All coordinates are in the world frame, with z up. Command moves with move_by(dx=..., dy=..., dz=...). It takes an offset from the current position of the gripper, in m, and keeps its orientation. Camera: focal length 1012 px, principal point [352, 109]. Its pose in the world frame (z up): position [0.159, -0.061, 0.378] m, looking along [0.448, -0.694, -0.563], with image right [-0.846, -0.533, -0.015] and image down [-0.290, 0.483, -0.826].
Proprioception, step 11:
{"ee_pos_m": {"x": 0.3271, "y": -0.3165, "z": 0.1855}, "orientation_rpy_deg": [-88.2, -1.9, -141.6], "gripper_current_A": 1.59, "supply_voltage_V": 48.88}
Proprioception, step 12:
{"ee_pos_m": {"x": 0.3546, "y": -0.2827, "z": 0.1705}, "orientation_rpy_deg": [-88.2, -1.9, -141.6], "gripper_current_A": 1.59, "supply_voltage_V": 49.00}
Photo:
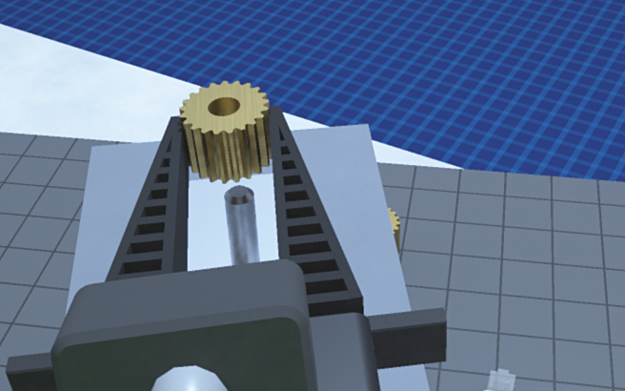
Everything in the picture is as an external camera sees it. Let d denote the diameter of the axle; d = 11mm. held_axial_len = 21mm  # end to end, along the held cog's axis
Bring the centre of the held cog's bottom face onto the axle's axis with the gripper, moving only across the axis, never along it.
move_by(dx=-0.0014, dy=-0.0004, dz=0.0000)
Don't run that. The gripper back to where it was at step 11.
move_by(dx=-0.0275, dy=-0.0338, dz=0.0150)
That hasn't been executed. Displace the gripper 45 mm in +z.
move_by(dx=0.0000, dy=0.0000, dz=0.0450)
